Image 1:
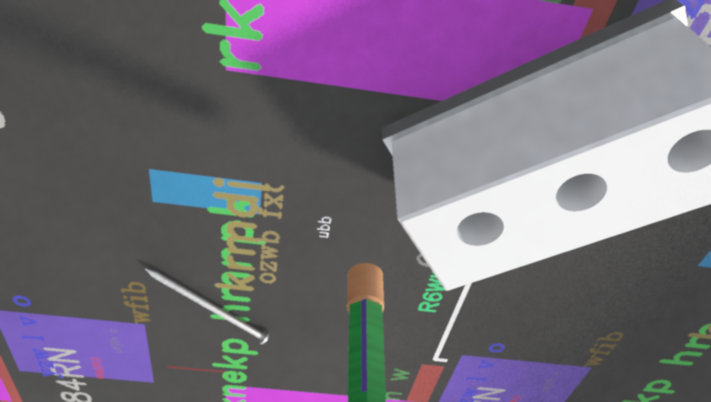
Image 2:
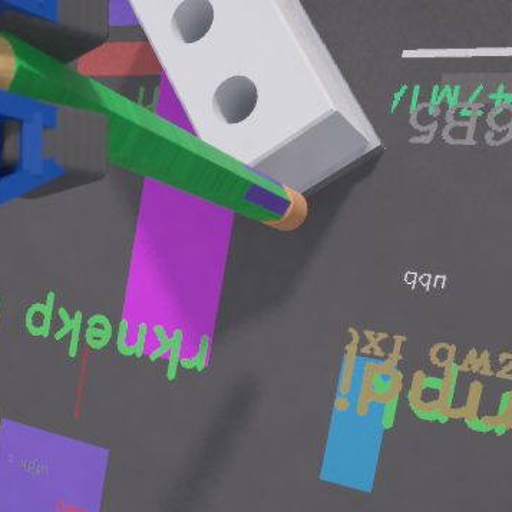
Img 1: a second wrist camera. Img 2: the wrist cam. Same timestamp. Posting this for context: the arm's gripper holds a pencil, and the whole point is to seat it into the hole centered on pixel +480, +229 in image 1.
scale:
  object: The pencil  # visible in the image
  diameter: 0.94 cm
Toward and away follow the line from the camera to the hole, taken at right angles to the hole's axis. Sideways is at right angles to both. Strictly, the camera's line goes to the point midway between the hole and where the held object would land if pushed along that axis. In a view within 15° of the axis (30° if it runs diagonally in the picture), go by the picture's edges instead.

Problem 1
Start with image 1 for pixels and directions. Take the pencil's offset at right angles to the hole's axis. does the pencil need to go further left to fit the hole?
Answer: no
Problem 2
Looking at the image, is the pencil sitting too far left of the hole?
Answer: Yes
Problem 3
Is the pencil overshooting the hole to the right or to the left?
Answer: left
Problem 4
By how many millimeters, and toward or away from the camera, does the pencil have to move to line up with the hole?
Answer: 10.0 mm toward the camera.
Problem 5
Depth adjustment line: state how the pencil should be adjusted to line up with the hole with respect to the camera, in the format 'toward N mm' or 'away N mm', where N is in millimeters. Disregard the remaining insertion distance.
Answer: toward 10.0 mm
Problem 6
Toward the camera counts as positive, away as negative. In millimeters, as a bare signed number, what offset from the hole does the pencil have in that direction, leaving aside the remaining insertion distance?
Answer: -10.0
